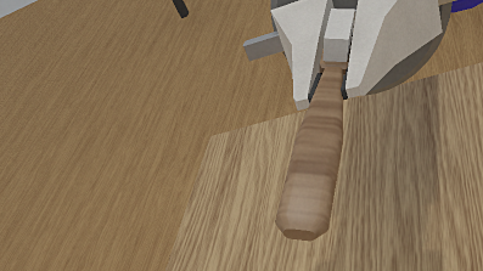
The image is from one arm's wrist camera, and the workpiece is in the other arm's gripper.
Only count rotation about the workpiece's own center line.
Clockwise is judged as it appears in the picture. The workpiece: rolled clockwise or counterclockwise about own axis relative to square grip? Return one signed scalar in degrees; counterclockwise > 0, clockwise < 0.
-20

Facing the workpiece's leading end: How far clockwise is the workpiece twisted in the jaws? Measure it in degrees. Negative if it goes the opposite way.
+20
